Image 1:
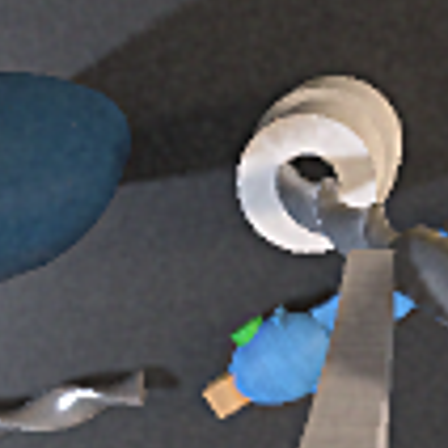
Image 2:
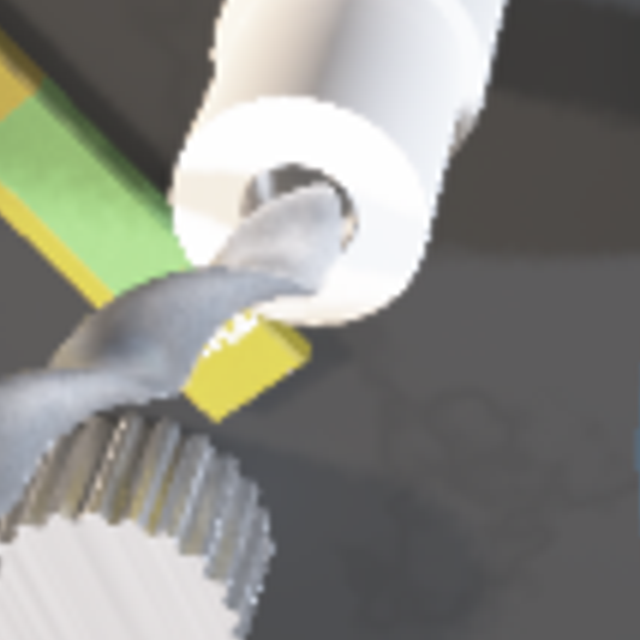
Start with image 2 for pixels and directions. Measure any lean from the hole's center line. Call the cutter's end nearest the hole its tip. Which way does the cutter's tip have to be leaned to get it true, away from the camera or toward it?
Toward
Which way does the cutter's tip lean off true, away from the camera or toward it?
Away
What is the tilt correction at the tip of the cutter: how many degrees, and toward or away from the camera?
3° toward the camera
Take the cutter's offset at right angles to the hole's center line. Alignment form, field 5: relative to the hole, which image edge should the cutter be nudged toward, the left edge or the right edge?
Left edge
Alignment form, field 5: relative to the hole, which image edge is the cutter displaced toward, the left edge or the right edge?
Right edge
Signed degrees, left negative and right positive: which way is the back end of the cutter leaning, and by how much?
-22°
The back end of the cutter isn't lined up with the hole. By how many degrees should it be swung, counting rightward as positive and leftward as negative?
+22°
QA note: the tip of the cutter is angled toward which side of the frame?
Right
